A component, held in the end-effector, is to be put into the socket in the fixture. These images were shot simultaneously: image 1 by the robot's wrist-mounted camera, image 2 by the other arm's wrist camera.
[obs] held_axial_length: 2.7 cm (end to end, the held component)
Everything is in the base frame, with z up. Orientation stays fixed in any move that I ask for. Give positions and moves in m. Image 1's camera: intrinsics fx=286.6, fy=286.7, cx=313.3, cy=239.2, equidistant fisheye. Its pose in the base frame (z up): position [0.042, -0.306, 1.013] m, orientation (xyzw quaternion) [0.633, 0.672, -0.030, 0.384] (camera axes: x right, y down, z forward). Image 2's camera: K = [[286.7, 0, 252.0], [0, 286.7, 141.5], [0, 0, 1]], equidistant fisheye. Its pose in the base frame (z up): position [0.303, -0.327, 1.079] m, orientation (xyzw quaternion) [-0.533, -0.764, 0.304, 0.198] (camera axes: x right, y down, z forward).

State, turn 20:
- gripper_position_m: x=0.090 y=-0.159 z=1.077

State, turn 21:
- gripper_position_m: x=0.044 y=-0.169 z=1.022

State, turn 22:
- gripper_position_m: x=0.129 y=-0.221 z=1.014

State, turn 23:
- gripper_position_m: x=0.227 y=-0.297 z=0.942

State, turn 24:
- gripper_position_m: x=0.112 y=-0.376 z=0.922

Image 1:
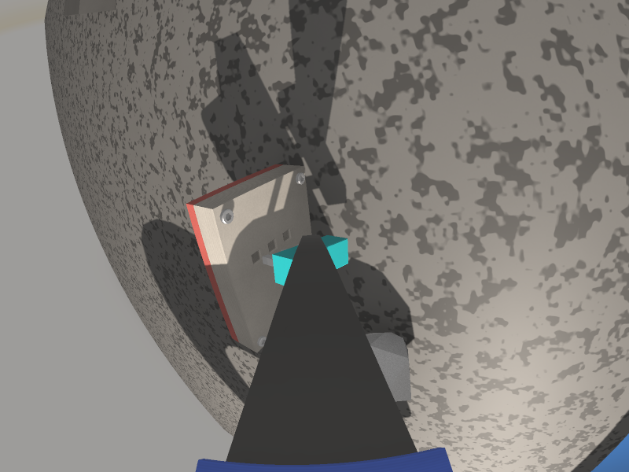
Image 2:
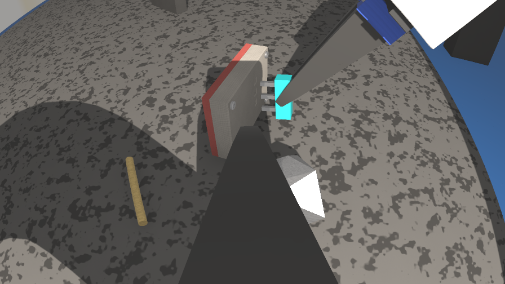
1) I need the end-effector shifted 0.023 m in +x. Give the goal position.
x=0.135 y=-0.376 z=0.922
